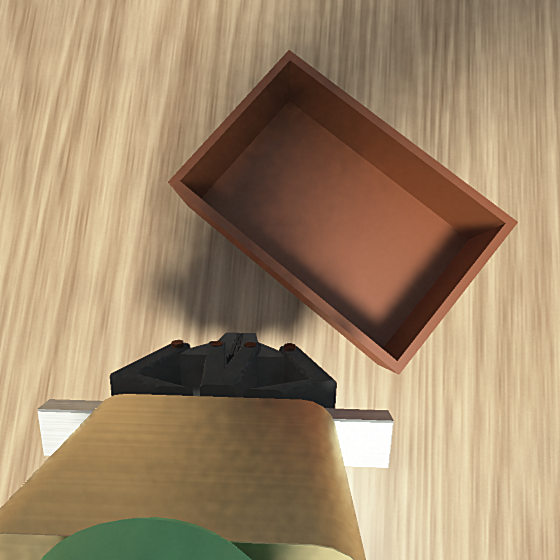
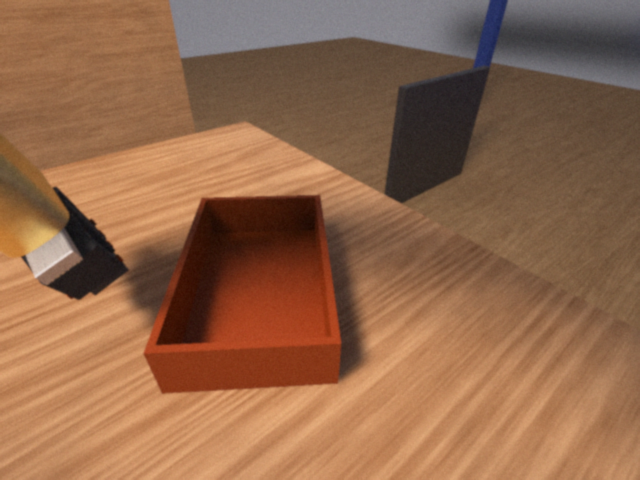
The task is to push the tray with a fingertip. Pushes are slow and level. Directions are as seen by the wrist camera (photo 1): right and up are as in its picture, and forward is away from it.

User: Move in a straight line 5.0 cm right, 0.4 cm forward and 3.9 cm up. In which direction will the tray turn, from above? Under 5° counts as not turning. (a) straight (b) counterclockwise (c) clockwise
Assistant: b

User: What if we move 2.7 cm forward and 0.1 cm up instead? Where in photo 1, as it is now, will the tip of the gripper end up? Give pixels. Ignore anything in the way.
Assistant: (246, 342)

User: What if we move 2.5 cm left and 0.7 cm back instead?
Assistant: (179, 358)
